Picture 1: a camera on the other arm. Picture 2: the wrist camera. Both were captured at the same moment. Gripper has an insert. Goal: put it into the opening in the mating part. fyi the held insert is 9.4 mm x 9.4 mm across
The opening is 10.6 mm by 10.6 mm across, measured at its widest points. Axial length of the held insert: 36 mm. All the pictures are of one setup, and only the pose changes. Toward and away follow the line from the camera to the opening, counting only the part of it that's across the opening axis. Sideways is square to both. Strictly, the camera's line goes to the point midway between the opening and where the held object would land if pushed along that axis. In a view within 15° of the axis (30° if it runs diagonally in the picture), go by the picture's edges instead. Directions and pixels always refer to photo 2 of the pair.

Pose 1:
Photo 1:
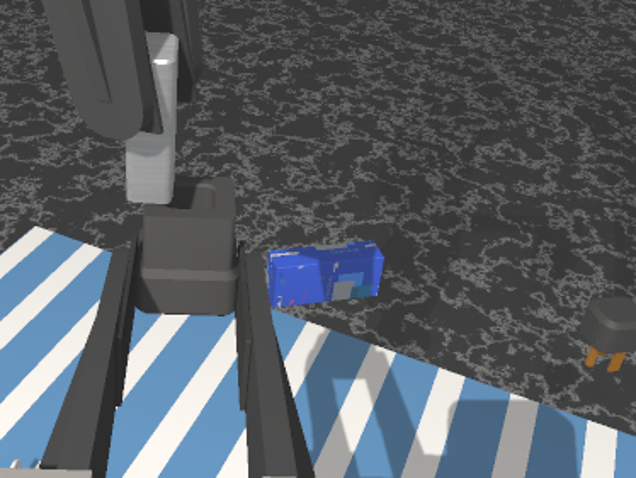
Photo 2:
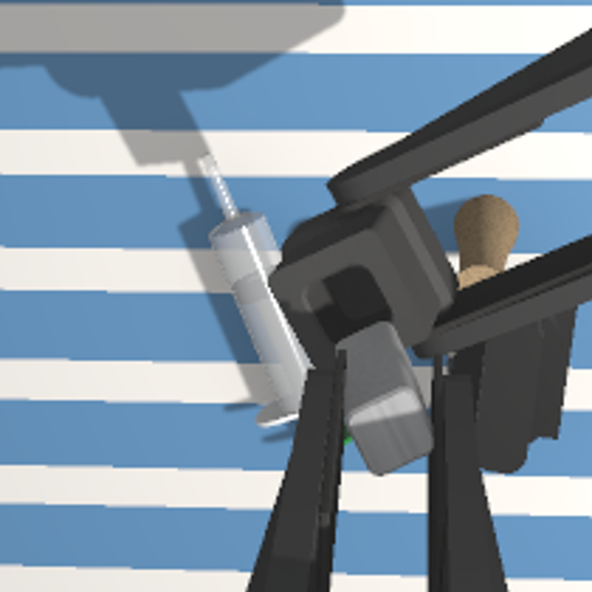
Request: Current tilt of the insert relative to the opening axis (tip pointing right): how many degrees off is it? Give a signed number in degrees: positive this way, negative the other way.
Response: -9
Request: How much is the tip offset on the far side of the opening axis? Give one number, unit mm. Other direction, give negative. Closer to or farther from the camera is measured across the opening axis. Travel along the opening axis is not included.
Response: 4.5
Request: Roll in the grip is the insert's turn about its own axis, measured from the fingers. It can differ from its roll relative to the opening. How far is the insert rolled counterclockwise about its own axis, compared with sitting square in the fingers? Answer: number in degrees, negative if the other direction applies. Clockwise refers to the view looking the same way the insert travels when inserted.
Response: 28
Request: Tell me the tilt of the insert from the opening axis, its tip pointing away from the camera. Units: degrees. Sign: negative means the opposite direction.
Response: 14
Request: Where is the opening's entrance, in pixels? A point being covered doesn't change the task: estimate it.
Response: (347, 307)
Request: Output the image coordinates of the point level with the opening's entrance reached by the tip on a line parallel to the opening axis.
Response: (375, 354)
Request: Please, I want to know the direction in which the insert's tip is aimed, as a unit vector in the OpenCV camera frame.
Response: [-0.11, -0.20, 0.97]

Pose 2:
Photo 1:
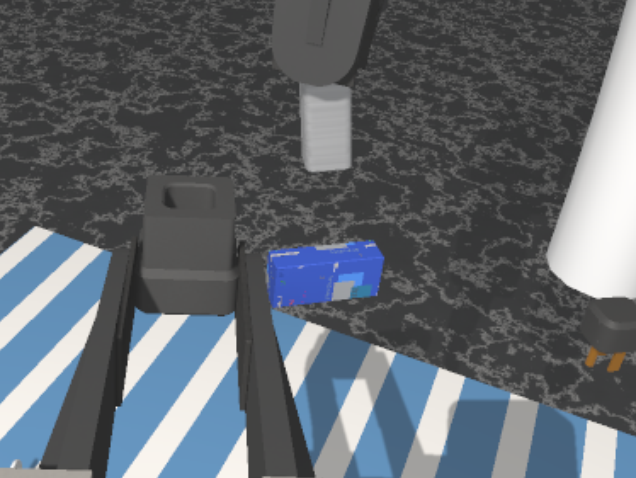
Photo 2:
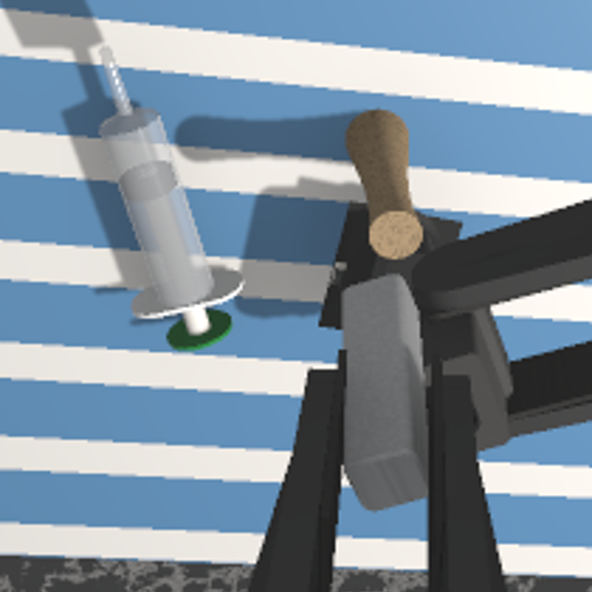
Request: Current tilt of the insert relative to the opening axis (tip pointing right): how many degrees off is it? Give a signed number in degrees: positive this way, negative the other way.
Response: -2
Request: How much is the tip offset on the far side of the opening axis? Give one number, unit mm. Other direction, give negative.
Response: -26.7
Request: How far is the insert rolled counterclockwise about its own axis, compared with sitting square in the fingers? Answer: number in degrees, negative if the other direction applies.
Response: 21
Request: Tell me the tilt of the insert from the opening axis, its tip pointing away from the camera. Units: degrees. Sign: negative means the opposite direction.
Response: -8
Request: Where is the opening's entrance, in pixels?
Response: (439, 413)
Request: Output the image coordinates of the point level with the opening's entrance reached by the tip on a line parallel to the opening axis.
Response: (381, 271)
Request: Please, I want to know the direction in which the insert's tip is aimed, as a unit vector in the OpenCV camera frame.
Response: [-0.06, -0.62, 0.79]

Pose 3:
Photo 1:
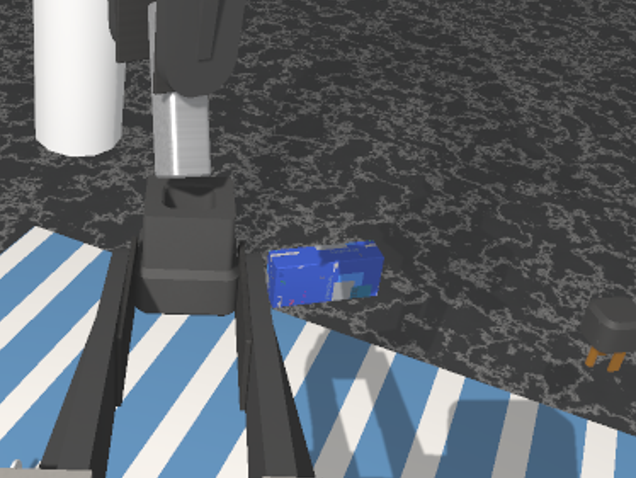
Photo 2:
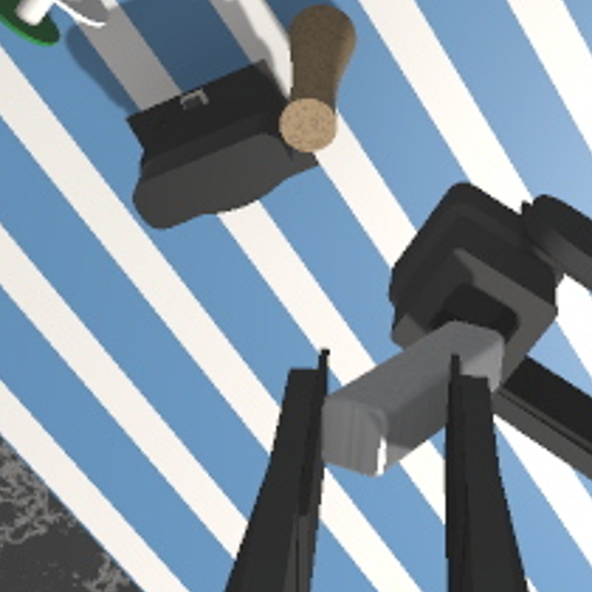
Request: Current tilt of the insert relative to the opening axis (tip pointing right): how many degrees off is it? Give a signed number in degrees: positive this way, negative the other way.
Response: 24
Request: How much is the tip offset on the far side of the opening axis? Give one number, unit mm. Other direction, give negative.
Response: 2.1
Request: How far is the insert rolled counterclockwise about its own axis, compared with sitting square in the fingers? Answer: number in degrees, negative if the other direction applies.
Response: -3
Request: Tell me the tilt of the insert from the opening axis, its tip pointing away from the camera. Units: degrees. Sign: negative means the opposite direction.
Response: 10
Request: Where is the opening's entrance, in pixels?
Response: (473, 325)
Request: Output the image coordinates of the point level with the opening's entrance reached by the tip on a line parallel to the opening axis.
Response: (474, 338)
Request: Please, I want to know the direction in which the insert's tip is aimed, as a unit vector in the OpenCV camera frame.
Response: [0.45, -0.24, 0.86]
